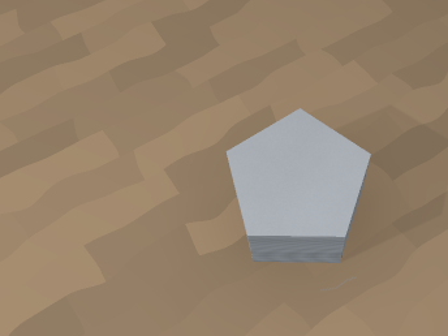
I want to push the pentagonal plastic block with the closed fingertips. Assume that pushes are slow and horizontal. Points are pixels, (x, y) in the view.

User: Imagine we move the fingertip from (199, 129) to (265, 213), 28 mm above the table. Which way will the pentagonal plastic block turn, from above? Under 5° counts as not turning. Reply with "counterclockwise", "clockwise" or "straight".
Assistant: counterclockwise
